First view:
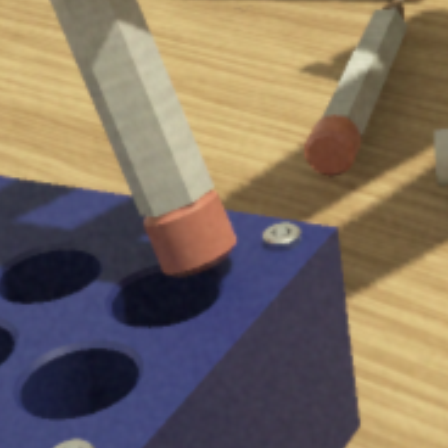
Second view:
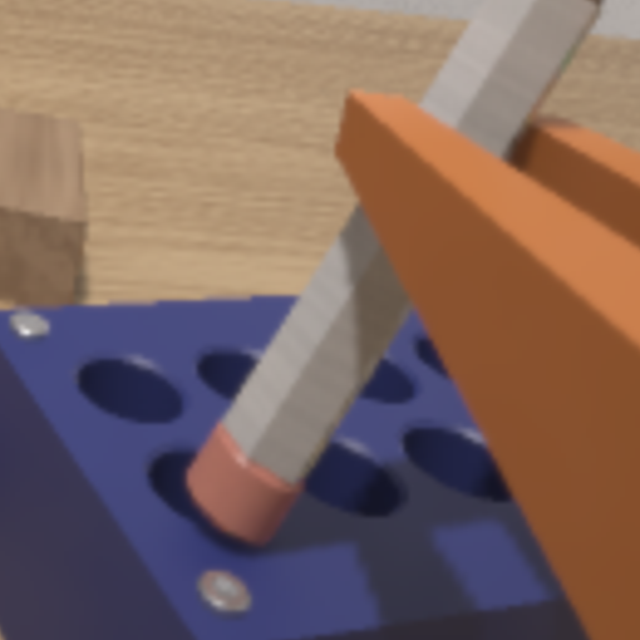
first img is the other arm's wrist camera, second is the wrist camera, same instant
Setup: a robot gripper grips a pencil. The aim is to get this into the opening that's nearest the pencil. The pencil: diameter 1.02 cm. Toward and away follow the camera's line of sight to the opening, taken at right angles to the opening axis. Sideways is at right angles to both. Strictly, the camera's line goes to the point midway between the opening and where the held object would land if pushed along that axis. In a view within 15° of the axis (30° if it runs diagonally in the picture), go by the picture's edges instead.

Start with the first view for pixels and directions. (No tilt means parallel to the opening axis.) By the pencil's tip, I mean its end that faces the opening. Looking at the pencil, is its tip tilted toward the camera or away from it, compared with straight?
toward
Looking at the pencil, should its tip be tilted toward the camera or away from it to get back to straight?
away
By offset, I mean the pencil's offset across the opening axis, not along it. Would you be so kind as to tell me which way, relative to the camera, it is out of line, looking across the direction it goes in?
Away from the camera
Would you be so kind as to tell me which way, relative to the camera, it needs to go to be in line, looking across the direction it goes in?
Toward the camera
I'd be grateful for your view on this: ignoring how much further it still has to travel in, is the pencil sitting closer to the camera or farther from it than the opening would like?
farther
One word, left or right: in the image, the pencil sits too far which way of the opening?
right
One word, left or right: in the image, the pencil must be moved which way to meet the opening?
left
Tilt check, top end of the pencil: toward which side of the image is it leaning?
Left
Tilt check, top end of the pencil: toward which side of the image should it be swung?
Right
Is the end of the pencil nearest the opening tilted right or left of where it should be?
right
